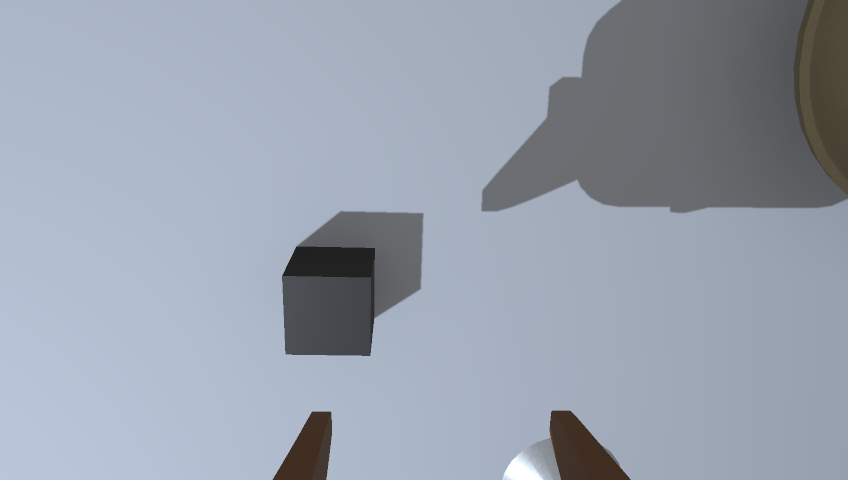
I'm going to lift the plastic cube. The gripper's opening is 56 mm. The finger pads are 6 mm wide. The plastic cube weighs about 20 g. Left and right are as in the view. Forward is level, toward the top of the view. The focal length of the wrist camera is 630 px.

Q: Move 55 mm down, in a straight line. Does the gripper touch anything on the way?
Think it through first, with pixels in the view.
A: Path of the gripper's tip: (441, 421) to (432, 324)
Height above the table: 77 mm to 23 mm
After 50 mm, a finger hits the plastic cube at (336, 338).
Answer: Yes

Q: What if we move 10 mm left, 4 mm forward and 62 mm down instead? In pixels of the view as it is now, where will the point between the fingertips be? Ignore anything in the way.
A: (404, 305)

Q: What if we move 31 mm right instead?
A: (561, 418)

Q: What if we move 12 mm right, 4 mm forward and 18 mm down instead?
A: (482, 370)

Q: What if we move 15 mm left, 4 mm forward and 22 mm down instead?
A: (385, 364)

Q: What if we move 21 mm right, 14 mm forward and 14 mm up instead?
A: (536, 402)

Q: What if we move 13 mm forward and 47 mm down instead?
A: (433, 299)
